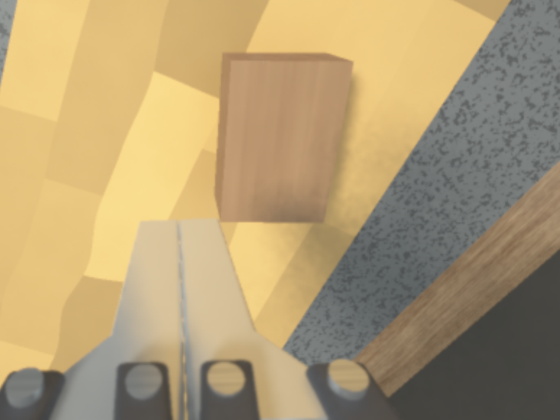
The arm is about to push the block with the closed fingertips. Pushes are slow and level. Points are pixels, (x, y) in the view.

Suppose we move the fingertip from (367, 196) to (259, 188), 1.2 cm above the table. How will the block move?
It slides, and turns clockwise by about 40° (seen from above).

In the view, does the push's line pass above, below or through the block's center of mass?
Below it

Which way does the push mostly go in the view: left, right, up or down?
left
